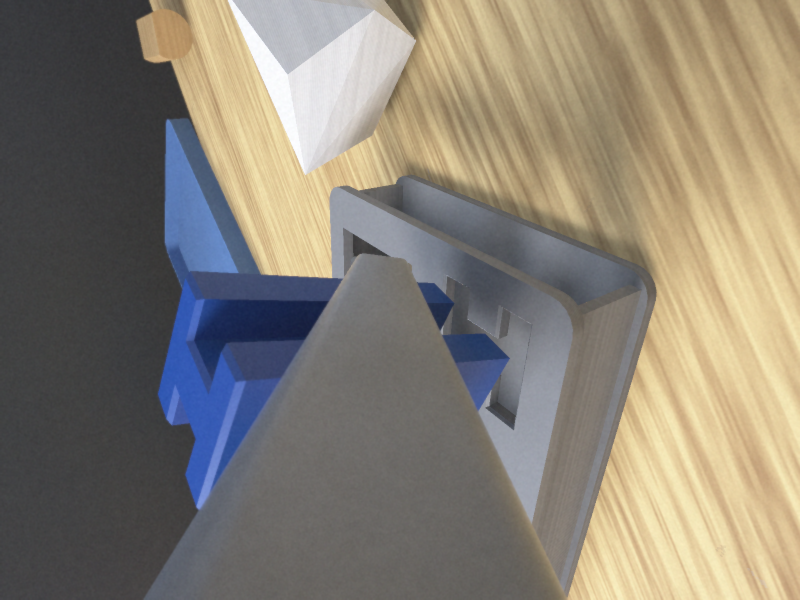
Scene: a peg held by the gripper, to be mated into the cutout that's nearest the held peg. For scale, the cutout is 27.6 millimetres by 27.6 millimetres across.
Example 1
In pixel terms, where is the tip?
[446, 366]

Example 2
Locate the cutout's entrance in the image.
[477, 349]

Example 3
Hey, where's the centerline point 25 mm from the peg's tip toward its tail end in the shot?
[355, 374]

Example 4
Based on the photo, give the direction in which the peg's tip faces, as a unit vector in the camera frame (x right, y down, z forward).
[0.76, 0.01, 0.65]

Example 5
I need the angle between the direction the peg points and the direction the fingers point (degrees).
59.7

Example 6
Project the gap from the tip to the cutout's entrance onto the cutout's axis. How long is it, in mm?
11 mm

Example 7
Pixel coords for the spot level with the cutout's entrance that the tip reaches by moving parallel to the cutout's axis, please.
[480, 351]

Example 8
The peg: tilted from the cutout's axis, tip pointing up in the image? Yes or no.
No

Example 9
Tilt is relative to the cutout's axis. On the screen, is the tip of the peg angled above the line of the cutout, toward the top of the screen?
No

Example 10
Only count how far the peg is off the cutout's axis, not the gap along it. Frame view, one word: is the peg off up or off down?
down

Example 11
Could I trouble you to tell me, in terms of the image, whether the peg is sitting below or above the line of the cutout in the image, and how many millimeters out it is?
Below, 1 mm

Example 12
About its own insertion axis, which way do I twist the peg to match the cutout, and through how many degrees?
Counterclockwise, through 11.0 degrees.

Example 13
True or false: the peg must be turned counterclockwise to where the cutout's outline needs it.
True

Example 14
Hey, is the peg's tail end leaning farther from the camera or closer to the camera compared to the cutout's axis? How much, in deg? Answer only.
11.9 degrees closer

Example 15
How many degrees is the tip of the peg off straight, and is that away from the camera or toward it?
11.9°, away from the camera

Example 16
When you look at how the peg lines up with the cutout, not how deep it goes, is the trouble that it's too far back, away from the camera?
No

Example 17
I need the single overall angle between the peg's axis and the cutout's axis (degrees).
17.1
